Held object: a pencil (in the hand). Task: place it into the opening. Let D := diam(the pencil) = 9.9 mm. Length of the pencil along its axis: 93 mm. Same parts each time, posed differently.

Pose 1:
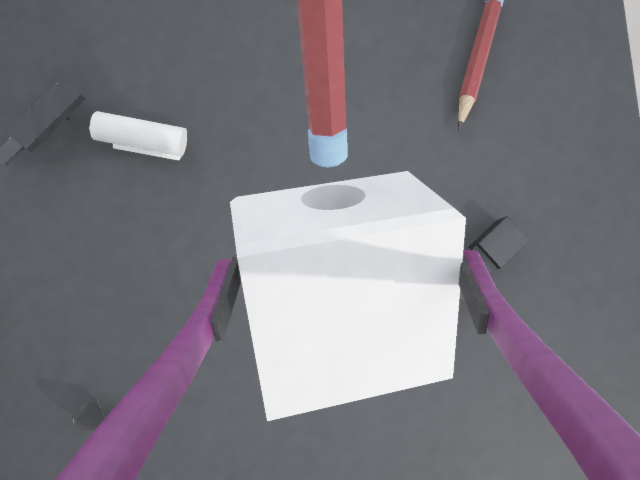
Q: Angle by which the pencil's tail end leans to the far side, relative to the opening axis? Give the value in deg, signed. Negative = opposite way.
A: -15

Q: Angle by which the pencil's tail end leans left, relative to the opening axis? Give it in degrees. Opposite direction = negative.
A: 0

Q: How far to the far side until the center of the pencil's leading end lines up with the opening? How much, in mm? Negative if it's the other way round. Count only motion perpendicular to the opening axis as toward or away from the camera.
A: -5

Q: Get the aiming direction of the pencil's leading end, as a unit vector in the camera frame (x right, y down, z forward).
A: [0.07, 0.74, 0.67]

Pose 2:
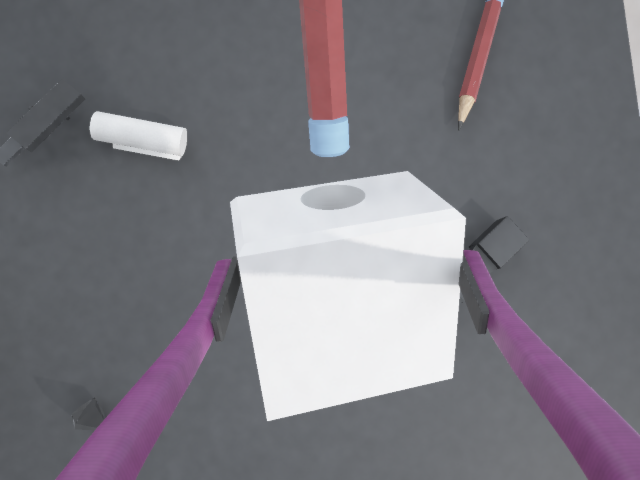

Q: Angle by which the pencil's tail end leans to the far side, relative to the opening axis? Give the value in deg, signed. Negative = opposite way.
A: 0

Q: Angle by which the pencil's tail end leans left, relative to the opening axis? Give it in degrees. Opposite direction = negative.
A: 0

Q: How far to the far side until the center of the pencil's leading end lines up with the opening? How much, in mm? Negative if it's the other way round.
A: -2

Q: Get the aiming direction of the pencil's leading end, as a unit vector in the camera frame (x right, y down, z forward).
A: [0.07, 0.88, 0.46]

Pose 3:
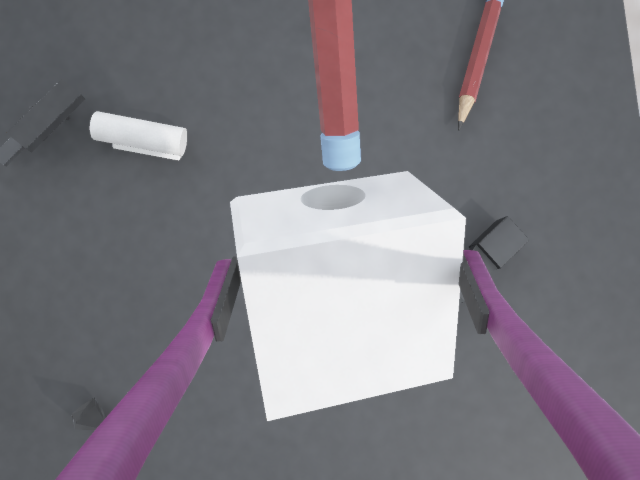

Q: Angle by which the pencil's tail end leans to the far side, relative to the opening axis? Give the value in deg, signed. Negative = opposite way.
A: -3

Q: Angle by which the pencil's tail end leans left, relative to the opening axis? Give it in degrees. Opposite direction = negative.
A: 1

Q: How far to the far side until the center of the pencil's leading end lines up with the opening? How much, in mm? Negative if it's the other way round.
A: -3

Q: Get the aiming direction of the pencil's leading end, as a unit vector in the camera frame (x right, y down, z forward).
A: [0.10, 0.86, 0.50]

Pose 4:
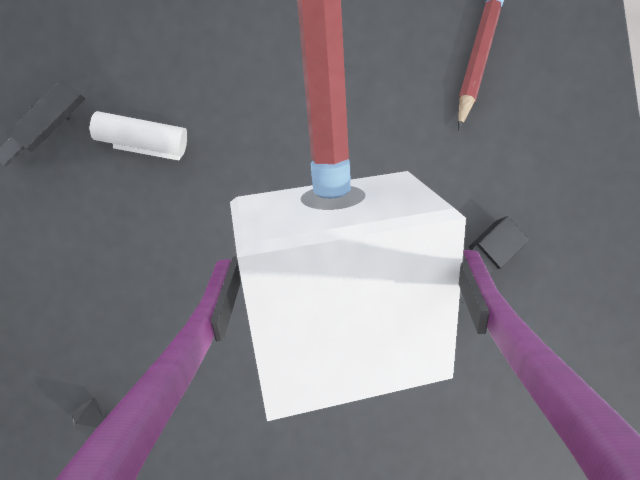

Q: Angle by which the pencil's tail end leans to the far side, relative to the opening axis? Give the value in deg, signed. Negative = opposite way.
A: 0

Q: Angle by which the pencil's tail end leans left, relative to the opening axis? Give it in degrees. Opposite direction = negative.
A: 0

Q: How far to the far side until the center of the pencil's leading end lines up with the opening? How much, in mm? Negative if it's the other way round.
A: 0

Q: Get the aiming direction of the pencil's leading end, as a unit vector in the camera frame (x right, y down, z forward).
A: [0.08, 0.88, 0.46]

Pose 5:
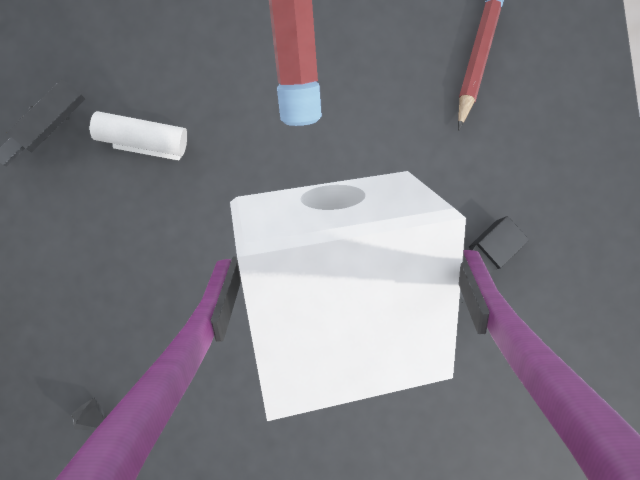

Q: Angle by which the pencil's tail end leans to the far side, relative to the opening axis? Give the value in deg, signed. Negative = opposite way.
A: 0

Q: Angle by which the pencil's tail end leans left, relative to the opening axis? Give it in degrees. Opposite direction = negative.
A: 0

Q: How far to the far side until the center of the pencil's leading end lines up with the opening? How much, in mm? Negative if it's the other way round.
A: 1

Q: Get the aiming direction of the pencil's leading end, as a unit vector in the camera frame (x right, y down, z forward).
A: [0.07, 0.88, 0.46]
